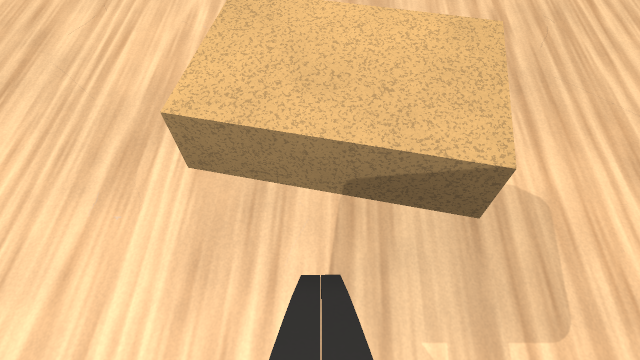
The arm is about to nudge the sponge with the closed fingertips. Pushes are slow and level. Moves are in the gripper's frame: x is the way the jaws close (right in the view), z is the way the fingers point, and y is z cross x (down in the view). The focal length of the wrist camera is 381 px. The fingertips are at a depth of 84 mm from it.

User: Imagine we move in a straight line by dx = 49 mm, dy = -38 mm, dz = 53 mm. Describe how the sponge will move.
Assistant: It slides, and turns counterclockwise by about 35° (seen from above).
